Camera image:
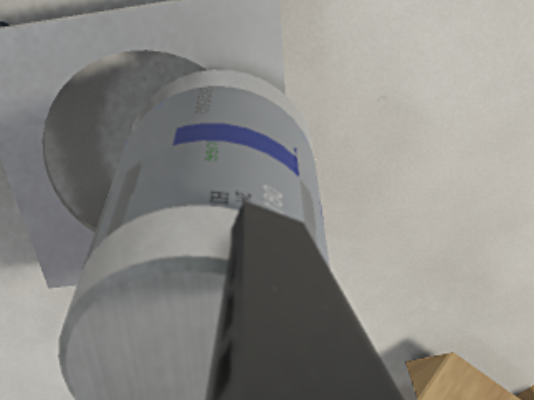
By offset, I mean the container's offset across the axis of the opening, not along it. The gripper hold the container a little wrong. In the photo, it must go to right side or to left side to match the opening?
Left side
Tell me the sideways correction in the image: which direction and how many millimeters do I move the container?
Left, 21.9 mm
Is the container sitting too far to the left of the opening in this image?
No
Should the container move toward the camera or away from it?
away
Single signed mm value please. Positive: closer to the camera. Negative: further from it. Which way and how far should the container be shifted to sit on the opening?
-2.3
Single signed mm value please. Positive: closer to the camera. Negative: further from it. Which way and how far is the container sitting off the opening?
2.3
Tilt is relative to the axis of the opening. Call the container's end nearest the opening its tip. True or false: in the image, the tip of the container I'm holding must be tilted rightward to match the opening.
False
